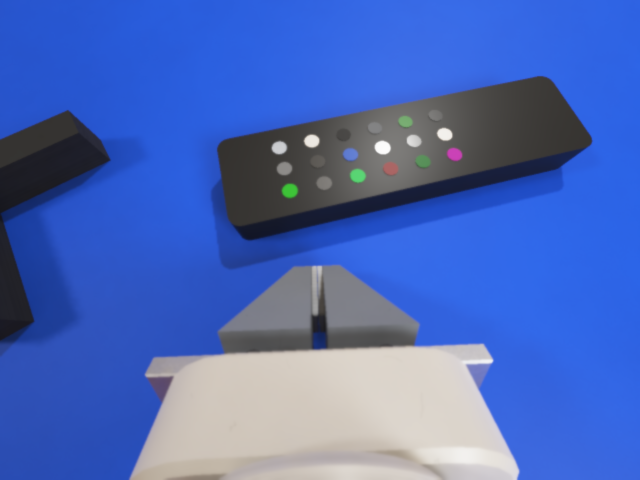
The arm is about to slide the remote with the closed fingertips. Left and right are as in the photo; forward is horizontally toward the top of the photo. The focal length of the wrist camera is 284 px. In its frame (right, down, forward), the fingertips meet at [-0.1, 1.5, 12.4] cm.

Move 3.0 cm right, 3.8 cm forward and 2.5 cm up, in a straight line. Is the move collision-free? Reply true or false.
true
